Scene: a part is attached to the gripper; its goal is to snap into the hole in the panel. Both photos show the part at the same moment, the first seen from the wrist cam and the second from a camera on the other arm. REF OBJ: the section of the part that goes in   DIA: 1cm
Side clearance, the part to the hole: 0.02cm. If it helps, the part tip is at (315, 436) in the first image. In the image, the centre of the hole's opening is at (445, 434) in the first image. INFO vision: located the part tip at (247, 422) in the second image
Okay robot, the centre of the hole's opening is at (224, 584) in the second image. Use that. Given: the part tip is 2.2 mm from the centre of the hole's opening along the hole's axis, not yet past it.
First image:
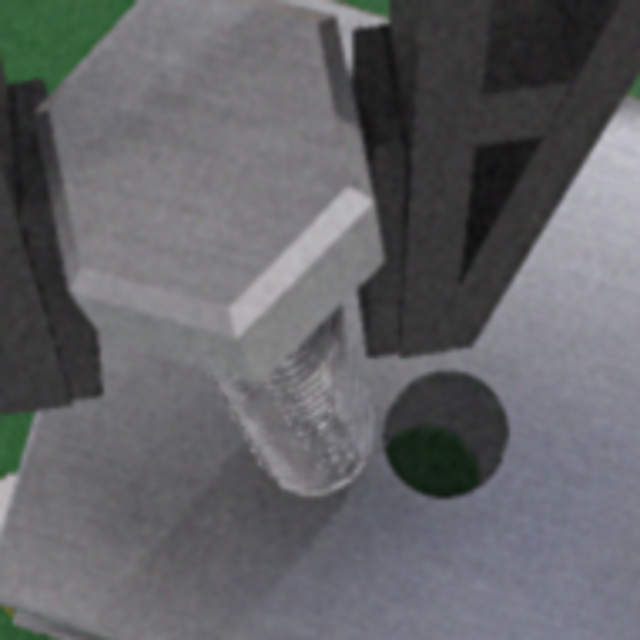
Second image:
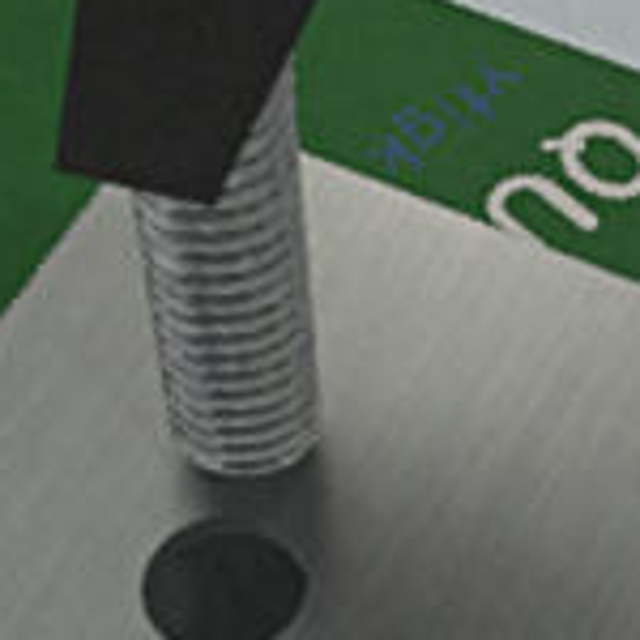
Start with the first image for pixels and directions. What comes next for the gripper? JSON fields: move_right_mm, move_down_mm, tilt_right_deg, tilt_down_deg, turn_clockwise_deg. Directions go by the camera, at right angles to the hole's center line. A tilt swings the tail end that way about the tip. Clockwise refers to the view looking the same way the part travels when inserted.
{"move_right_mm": 10.9, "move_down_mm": -0.6, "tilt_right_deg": 8, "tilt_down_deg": 1, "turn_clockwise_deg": 0}

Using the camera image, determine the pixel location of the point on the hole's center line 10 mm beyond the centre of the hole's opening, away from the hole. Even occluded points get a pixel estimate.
(460, 399)

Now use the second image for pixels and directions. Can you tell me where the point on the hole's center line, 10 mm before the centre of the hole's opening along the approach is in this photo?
(199, 498)

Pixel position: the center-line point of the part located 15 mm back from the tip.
(224, 248)

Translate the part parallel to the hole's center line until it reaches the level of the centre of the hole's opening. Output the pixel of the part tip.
(251, 441)

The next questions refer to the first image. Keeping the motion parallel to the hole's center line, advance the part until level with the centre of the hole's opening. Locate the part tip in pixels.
(314, 443)

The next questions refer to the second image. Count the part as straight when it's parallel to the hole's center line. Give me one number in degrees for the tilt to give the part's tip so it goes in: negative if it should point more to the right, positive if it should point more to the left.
-4°

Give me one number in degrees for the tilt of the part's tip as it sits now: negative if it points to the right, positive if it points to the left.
+4°
